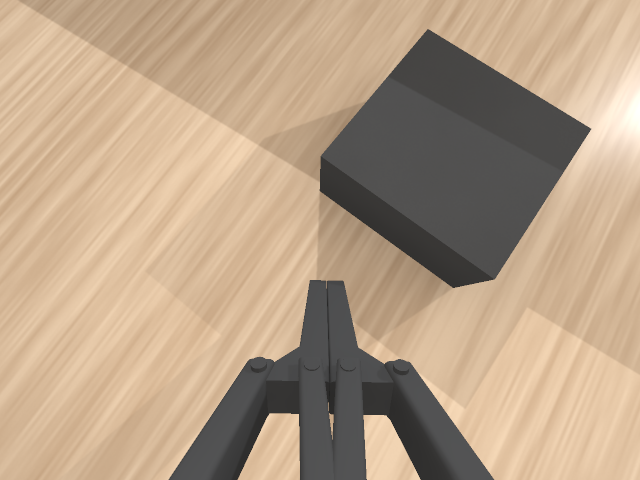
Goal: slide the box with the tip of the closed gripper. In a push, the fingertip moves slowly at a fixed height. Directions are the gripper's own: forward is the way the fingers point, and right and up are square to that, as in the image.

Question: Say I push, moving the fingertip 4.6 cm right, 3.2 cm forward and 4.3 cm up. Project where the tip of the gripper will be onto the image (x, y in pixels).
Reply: (424, 180)

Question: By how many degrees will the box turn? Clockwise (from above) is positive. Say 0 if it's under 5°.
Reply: 0

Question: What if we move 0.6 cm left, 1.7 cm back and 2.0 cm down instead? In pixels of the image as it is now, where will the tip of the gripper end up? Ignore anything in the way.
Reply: (310, 355)

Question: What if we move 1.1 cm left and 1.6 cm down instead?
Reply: (302, 322)
